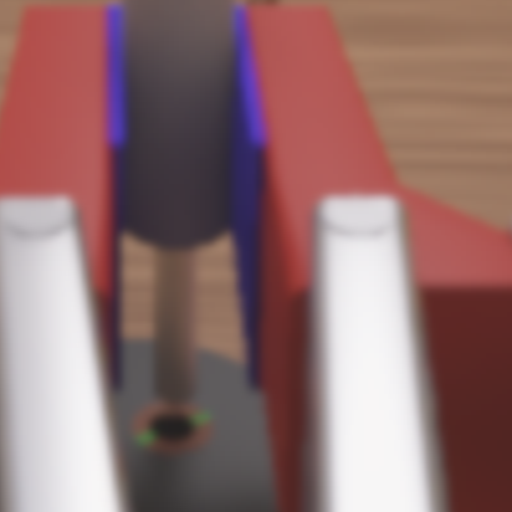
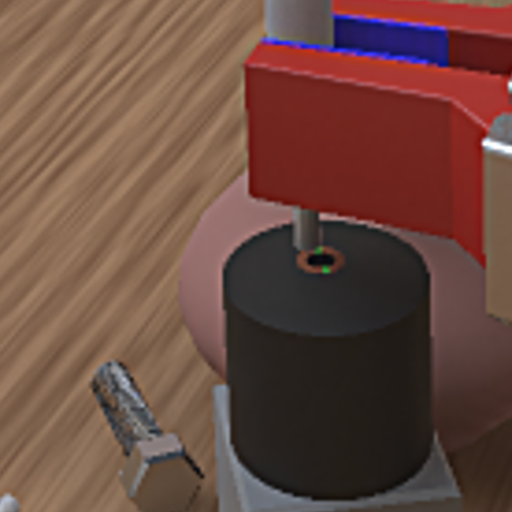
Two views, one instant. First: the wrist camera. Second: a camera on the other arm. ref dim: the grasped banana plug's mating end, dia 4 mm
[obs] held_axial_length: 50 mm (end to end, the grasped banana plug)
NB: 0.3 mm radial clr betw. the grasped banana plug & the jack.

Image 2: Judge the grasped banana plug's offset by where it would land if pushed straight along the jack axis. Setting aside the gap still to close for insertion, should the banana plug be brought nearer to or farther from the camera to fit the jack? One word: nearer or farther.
nearer
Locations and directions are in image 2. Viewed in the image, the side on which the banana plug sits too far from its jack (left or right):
Left
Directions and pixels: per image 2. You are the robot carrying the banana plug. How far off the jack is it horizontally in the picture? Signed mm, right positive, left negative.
-1.9 mm
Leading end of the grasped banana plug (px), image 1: (174, 397)
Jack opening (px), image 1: (172, 427)
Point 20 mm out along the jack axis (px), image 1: (174, 229)
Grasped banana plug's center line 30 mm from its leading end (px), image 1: (177, 98)
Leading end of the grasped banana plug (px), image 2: (307, 248)
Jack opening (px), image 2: (320, 260)
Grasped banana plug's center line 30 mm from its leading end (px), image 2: (301, 70)
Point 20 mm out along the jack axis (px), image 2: (316, 142)
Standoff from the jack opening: 1.6 mm
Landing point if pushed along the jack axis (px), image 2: (308, 257)
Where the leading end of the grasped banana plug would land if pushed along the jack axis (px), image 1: (174, 412)
